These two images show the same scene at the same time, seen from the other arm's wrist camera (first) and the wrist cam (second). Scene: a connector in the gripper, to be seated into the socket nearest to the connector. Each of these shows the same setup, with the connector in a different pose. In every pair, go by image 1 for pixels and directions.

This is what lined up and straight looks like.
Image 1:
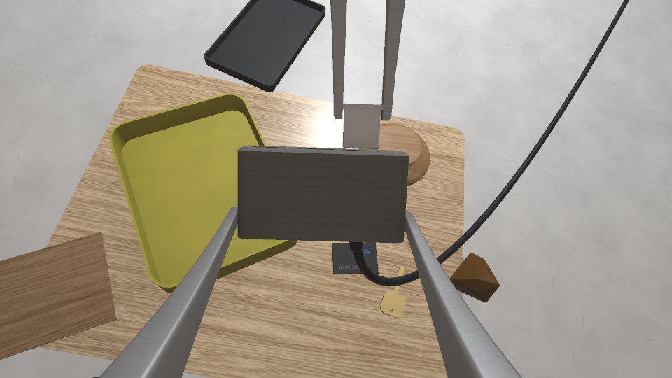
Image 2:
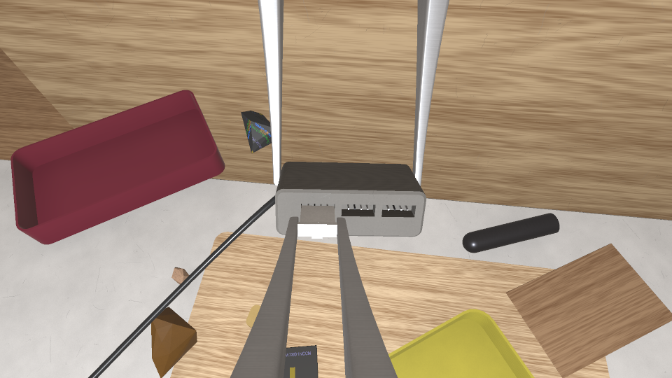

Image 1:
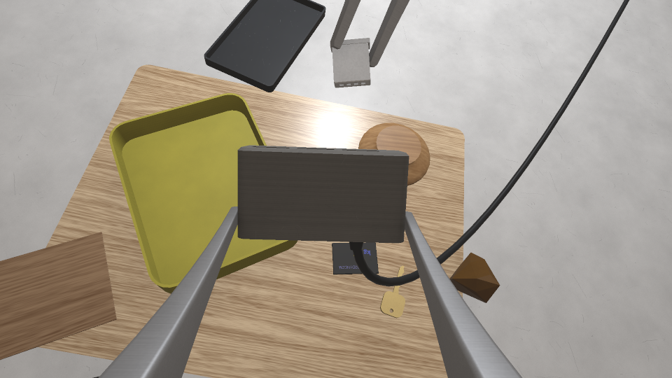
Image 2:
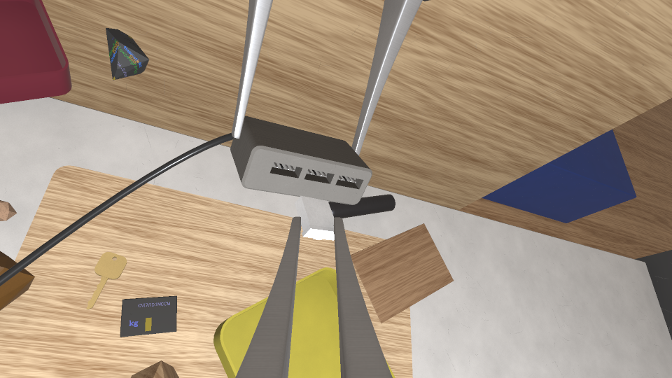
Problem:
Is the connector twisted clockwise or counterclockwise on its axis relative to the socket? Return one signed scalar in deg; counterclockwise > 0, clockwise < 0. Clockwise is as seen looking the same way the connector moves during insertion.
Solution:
-6.2
